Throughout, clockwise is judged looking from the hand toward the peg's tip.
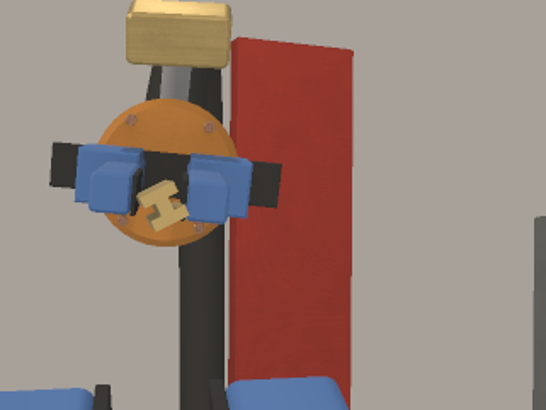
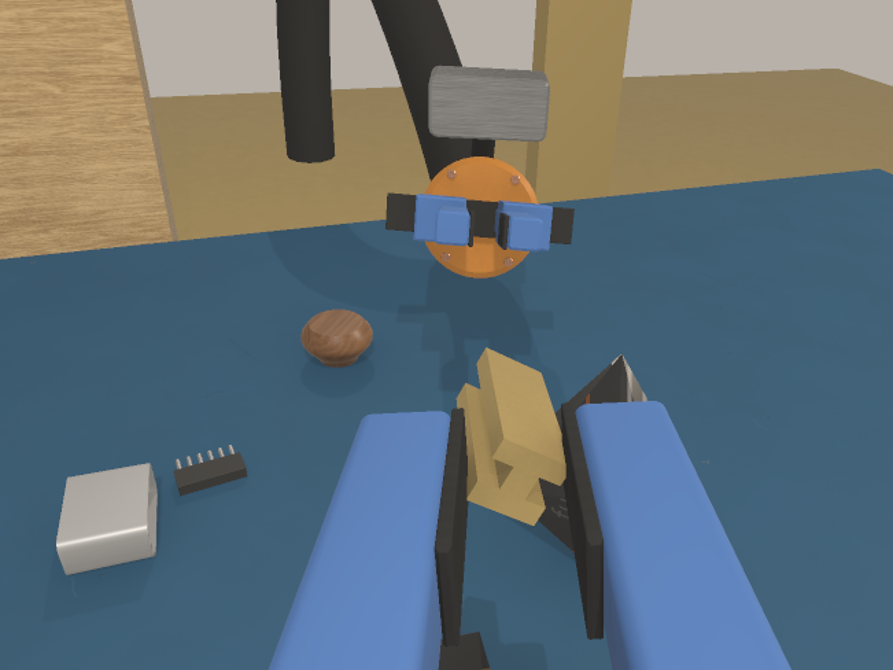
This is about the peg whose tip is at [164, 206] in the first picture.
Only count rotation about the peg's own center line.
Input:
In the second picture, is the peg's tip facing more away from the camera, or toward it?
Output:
Away
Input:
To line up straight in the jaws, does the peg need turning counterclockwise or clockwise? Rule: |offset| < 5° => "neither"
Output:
Counterclockwise
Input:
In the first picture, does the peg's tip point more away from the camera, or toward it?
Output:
Toward
